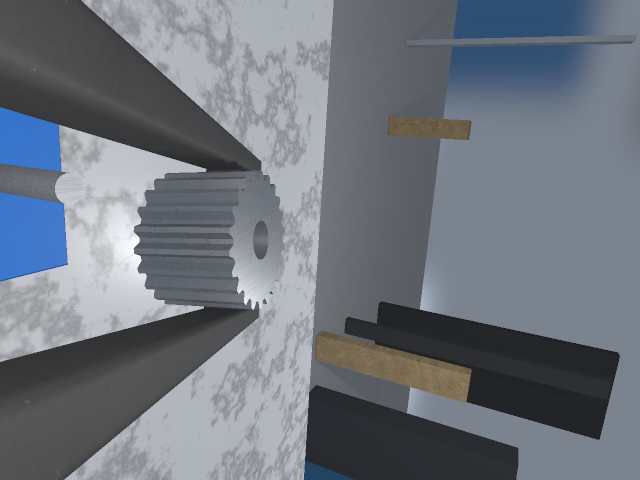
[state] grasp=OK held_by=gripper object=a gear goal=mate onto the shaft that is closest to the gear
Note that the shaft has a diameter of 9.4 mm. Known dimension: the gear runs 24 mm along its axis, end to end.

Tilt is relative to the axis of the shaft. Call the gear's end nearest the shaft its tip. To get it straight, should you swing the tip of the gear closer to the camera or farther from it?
farther

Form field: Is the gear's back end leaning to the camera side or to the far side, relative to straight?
The back end leans 7° to the far side.

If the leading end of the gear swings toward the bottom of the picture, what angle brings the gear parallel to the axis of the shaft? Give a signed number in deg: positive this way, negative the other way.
-8

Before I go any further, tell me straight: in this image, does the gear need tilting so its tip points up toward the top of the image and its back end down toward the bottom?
Yes

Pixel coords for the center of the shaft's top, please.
[69, 188]

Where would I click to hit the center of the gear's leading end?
[177, 238]

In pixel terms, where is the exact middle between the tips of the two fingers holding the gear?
[245, 239]

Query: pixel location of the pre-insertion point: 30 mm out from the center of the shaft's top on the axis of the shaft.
[145, 200]

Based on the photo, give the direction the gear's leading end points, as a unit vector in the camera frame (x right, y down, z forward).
[-0.96, -0.02, 0.26]

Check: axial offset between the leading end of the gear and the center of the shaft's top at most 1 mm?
No

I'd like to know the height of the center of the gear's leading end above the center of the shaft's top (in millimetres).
42.2

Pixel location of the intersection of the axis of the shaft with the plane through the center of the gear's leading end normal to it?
[181, 206]

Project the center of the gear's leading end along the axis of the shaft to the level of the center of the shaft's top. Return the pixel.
[66, 217]
